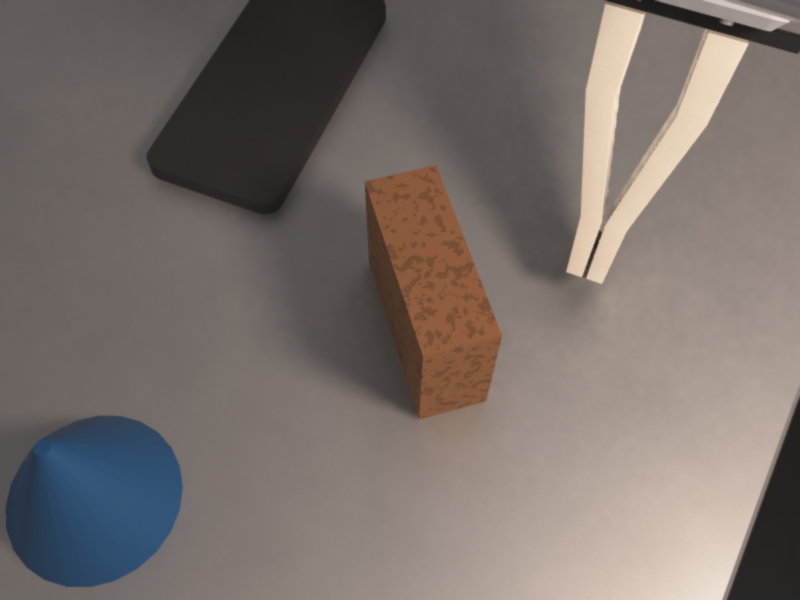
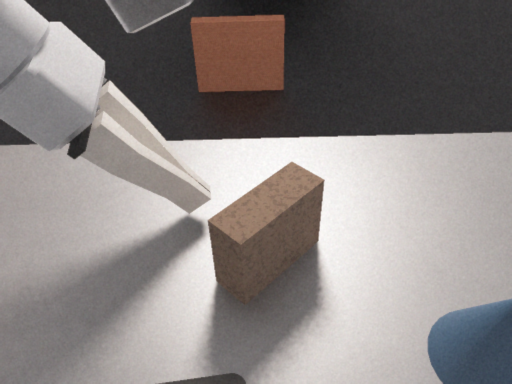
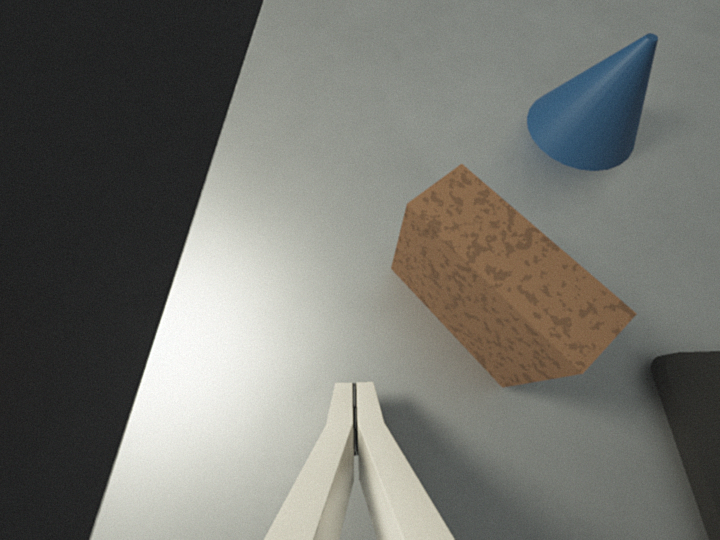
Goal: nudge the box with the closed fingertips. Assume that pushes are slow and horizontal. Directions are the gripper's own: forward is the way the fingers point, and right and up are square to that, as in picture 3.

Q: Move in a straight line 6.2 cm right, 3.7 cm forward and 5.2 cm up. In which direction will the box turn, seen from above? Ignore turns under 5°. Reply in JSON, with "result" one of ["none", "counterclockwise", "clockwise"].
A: {"result": "clockwise"}
